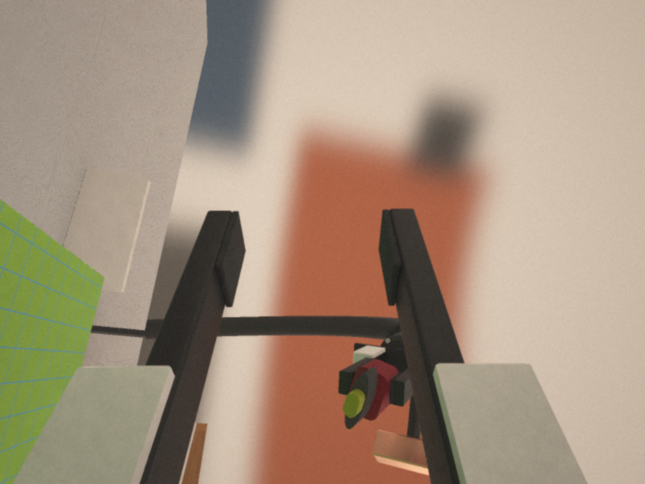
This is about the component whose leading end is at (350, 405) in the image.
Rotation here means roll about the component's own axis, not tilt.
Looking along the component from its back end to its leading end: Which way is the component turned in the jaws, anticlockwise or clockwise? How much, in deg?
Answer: Anticlockwise, 15°
